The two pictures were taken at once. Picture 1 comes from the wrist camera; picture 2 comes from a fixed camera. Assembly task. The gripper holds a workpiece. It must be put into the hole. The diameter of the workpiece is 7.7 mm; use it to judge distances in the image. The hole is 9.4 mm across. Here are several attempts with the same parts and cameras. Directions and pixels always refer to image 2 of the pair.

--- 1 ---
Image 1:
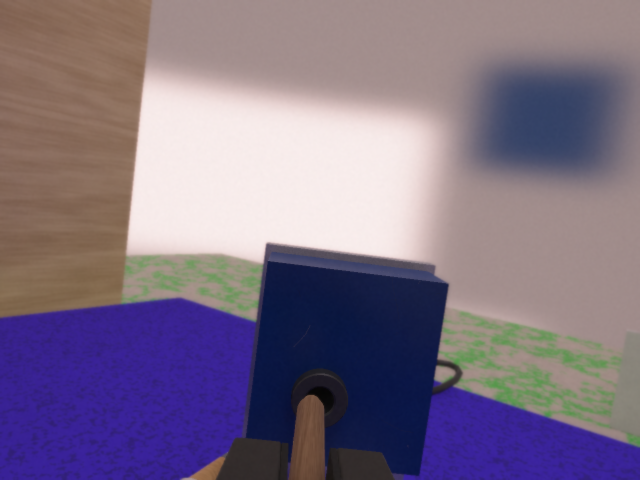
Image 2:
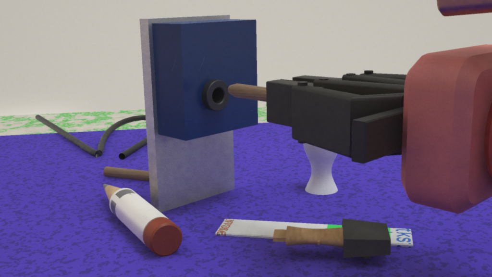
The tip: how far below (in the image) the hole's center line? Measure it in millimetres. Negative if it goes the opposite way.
-4.5
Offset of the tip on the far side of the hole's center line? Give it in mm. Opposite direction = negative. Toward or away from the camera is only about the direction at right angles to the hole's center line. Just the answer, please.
-5.1
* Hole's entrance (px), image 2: (218, 95)

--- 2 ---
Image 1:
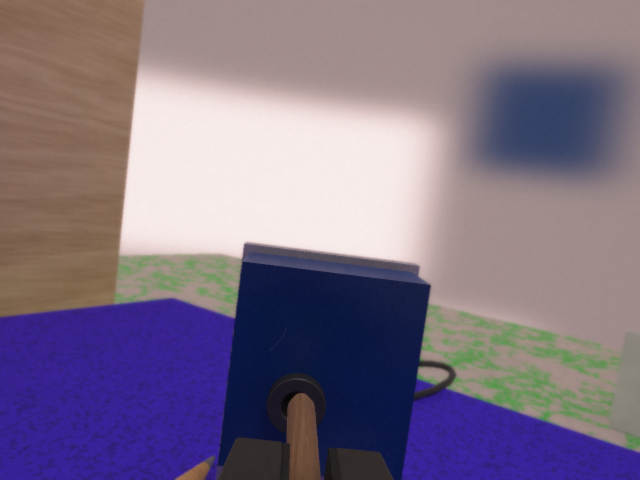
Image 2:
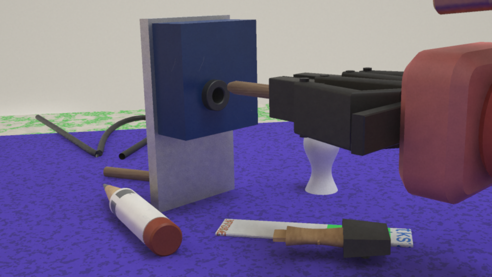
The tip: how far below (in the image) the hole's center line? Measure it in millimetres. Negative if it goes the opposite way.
-6.0
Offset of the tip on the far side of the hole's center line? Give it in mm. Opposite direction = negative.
-0.7
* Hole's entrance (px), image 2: (218, 95)

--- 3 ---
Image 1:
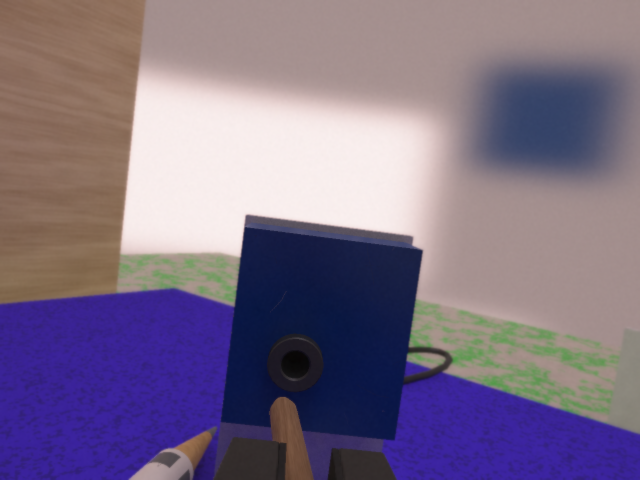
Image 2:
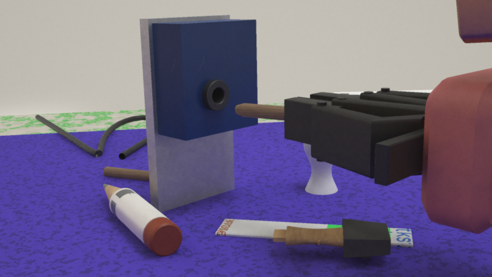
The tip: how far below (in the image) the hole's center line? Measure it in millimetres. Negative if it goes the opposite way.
6.3
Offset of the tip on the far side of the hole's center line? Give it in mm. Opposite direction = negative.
-1.6
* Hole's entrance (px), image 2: (218, 95)

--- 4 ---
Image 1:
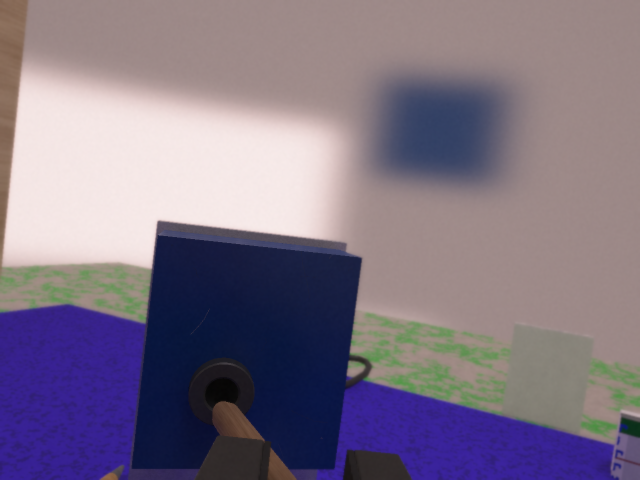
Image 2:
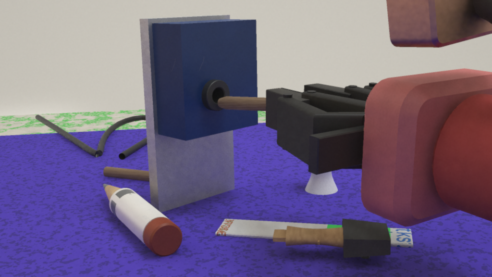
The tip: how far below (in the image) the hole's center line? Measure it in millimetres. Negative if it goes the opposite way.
4.0
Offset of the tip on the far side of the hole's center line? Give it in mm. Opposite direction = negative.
1.4
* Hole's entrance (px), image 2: (218, 95)

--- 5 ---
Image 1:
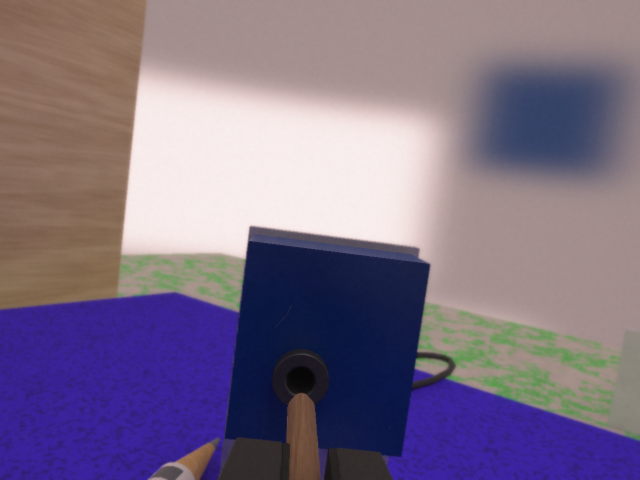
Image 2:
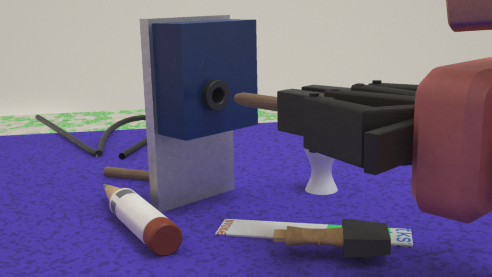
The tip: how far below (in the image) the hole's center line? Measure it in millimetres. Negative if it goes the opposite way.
0.0
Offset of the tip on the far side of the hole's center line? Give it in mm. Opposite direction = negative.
0.0
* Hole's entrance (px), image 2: (218, 95)
